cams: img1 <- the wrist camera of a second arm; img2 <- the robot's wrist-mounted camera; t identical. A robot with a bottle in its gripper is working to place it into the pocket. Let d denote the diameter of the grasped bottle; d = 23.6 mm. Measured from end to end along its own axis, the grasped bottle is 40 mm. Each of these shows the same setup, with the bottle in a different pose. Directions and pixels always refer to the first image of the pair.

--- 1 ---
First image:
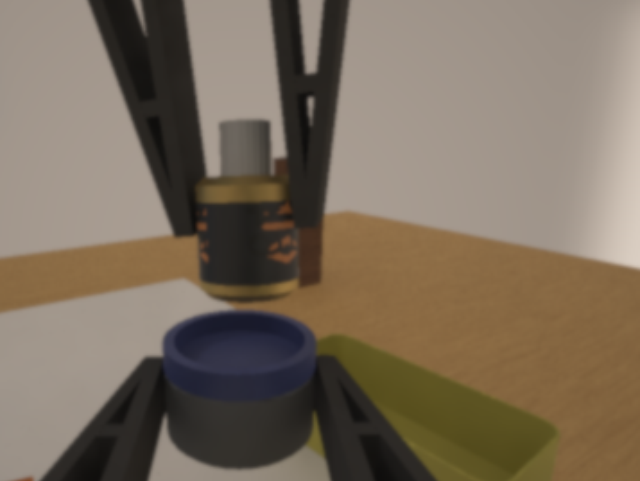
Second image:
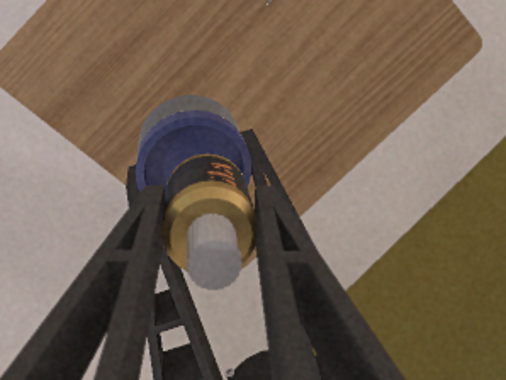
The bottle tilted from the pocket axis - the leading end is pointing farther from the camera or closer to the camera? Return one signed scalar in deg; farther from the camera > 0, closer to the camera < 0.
-6

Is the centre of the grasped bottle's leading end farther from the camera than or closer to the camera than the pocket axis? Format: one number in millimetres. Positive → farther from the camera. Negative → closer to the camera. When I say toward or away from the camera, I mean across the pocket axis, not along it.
-0.6

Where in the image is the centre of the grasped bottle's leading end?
(249, 293)

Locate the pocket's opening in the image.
(239, 337)

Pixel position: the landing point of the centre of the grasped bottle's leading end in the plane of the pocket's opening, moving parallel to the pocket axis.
(249, 338)

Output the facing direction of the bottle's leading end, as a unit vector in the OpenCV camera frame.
[0.03, 0.99, 0.14]

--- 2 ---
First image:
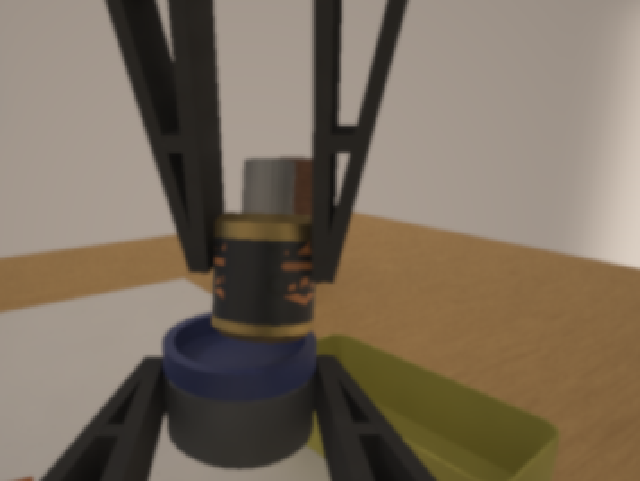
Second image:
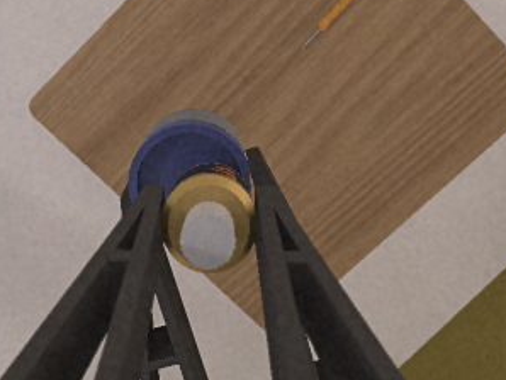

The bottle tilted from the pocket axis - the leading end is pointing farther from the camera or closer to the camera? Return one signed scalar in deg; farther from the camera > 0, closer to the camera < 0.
-11

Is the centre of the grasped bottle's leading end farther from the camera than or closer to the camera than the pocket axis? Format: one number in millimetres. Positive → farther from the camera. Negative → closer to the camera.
-5.5

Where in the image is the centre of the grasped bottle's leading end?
(261, 332)

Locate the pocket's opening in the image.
(239, 337)

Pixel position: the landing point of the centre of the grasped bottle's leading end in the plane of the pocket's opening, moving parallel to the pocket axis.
(261, 346)

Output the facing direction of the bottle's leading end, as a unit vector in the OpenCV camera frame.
[-0.04, 1.00, 0.07]

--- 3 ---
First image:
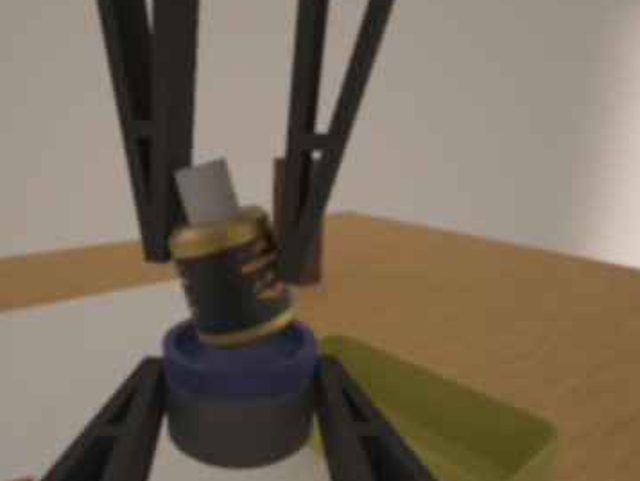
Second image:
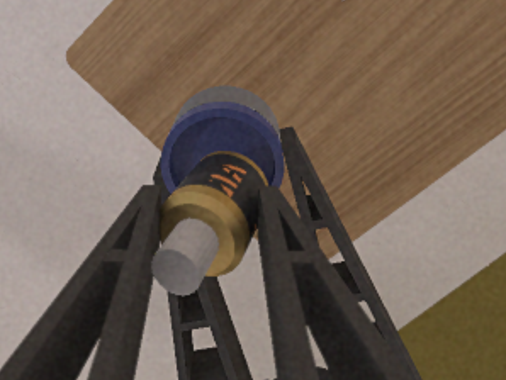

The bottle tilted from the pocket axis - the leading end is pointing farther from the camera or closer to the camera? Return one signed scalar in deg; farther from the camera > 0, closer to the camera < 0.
-3

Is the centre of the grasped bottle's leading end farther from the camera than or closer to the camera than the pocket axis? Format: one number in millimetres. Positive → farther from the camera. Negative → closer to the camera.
-4.4

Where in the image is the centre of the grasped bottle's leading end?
(249, 329)

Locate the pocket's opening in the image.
(239, 337)

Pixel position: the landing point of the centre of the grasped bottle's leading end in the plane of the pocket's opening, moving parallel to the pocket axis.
(249, 344)

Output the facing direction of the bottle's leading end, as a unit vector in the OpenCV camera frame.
[0.28, 0.94, 0.19]

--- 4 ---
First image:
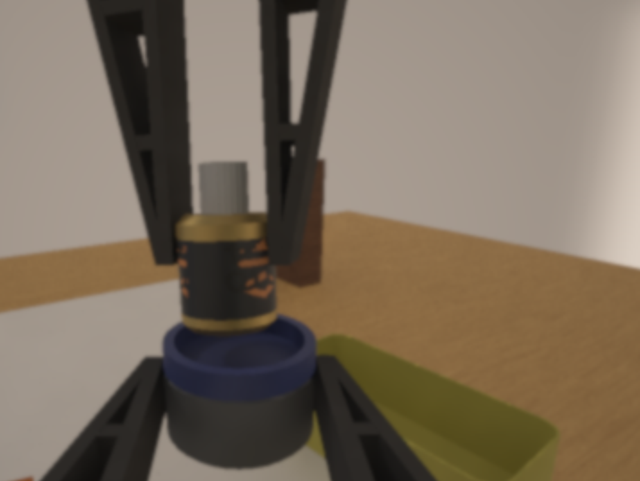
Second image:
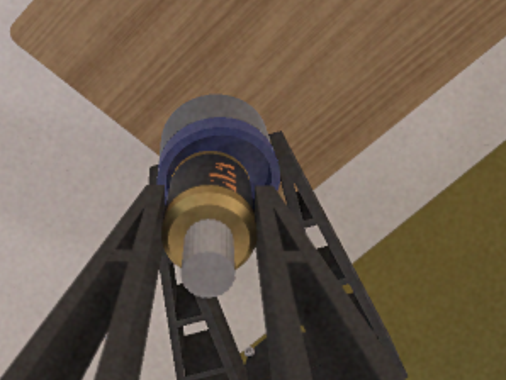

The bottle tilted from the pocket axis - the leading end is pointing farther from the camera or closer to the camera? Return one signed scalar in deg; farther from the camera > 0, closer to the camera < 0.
-8

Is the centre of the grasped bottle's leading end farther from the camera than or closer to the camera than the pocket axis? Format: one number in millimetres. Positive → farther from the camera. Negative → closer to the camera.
1.7

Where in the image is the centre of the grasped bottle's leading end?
(229, 324)

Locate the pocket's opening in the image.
(239, 337)

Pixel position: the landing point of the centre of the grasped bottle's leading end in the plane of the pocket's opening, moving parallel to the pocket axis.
(229, 334)

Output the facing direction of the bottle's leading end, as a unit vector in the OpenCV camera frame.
[0.04, 0.99, 0.12]

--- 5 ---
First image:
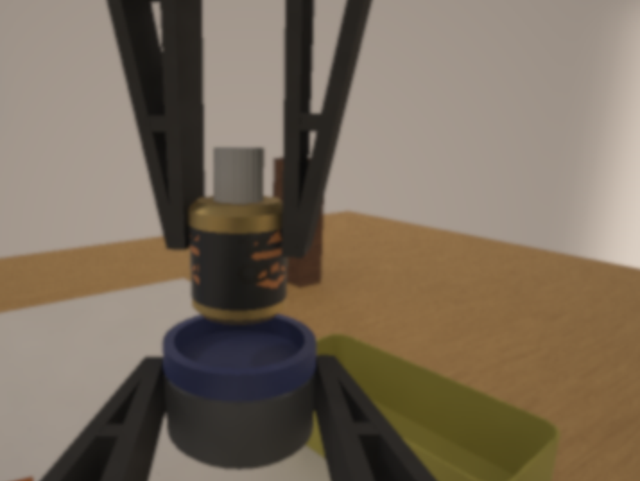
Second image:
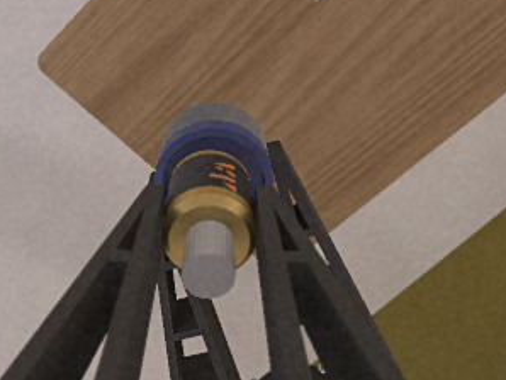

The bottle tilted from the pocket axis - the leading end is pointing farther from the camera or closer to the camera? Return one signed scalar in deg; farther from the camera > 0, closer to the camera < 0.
0

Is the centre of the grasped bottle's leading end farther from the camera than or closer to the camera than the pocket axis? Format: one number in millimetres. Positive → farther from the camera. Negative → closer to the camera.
3.6

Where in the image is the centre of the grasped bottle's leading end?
(239, 309)

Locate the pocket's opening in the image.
(239, 337)

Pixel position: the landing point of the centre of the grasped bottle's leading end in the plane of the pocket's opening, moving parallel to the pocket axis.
(239, 331)

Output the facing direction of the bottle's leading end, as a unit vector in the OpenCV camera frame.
[0.00, 0.97, 0.25]

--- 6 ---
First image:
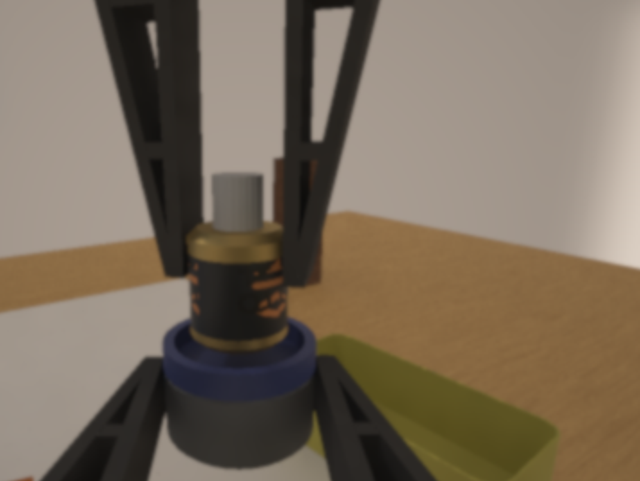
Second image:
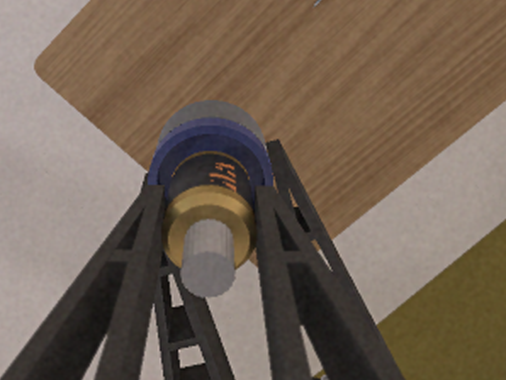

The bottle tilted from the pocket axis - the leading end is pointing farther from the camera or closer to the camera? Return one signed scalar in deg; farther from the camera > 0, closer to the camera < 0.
0

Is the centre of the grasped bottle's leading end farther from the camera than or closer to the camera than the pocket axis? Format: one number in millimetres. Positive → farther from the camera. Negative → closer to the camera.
0.0

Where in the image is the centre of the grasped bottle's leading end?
(239, 336)

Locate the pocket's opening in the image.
(239, 337)

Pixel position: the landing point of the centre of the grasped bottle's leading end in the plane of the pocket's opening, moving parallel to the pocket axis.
(239, 337)

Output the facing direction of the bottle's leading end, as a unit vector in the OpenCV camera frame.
[0.01, 0.97, 0.25]
